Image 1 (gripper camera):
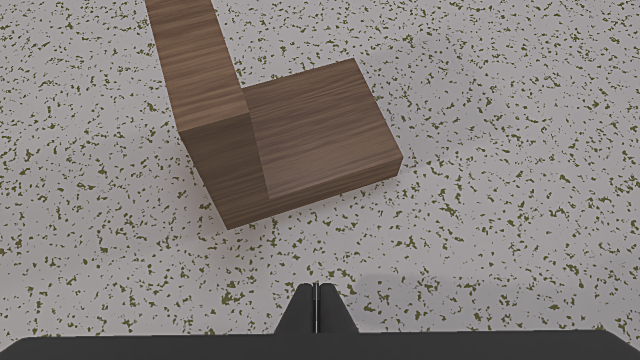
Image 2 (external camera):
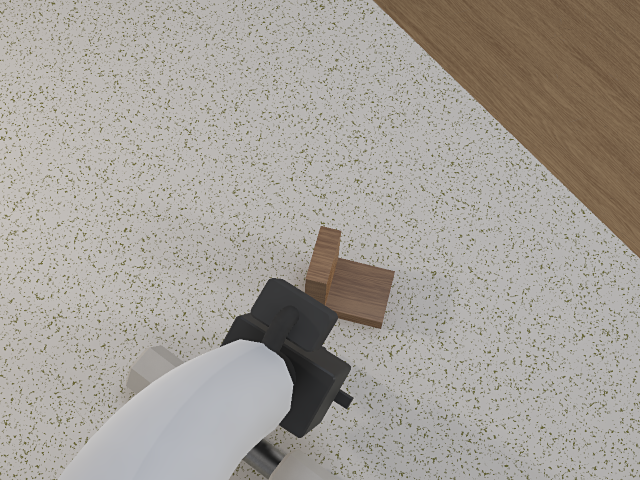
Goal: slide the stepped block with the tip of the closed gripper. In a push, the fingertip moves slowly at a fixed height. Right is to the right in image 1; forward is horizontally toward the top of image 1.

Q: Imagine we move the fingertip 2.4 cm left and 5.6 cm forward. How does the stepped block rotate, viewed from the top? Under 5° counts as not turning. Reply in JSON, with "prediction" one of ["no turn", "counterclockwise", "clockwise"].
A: {"prediction": "clockwise"}

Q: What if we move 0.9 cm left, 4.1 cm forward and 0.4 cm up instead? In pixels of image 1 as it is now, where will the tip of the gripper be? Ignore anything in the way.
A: (292, 185)

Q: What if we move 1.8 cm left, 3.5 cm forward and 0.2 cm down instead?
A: (267, 206)

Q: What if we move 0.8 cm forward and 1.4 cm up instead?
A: (316, 267)

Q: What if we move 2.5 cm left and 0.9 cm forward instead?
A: (241, 275)

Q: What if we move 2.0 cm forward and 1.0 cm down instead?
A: (316, 254)
